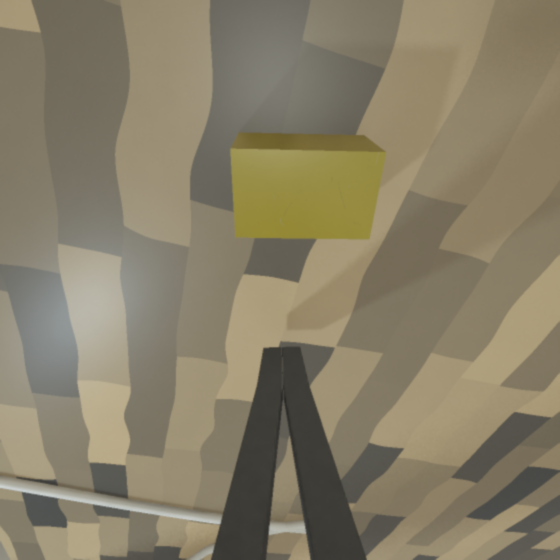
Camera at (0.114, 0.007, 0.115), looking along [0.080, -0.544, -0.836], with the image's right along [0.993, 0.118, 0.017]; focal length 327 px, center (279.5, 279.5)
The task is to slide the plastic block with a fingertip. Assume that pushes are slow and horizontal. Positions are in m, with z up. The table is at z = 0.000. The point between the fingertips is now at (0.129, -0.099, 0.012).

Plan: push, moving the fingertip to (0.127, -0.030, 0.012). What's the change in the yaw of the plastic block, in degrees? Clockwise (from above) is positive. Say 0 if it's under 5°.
0

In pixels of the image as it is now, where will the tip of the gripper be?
(299, 204)

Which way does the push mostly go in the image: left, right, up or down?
up

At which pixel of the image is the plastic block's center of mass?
(302, 184)

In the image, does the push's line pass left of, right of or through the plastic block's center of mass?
Through it
